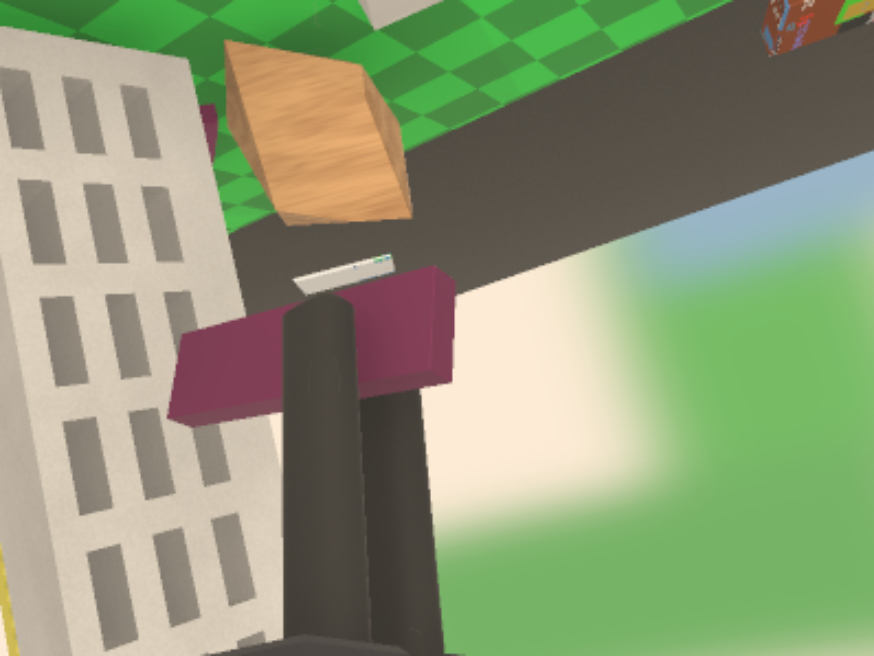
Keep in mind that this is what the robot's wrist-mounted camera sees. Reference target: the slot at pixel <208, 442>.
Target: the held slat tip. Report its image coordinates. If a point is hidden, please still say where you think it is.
(186, 380)
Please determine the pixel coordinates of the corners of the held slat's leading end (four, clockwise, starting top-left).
(180, 334), (204, 345), (191, 427), (165, 418)
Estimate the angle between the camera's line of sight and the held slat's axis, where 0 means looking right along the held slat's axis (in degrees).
42 deg
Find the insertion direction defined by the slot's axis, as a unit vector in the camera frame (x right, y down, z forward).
[-0.65, 0.28, 0.71]
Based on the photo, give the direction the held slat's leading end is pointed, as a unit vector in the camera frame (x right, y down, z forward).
[-0.78, 0.19, 0.59]
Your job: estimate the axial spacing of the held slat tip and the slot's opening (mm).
13 mm
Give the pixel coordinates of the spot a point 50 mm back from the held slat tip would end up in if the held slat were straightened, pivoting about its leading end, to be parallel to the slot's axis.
(348, 306)
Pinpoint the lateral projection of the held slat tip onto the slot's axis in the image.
(241, 430)
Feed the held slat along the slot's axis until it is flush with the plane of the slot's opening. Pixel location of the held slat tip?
(155, 394)
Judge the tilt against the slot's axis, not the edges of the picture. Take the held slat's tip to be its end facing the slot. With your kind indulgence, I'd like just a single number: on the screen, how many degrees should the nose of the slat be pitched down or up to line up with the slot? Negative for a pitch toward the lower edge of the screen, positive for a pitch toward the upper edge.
-8°
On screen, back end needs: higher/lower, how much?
Higher, 8°
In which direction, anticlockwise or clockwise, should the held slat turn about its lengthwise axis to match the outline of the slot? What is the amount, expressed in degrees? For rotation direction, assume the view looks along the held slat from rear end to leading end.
anticlockwise, 23 deg
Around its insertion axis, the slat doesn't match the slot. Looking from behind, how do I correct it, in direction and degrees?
Counter-clockwise by 23°
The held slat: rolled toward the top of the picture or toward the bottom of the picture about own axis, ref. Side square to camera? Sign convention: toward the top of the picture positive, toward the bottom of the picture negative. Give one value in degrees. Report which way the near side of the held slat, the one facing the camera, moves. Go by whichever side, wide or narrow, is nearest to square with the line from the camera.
+28
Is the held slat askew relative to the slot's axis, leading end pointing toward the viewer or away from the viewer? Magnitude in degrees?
toward, 9 deg
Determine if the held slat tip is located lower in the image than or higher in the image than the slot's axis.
higher
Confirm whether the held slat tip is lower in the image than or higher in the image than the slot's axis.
higher
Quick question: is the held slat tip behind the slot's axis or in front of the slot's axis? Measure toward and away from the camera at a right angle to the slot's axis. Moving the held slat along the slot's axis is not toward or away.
in front
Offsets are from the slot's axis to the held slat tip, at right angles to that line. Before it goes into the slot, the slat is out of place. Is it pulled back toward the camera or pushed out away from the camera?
Pulled back
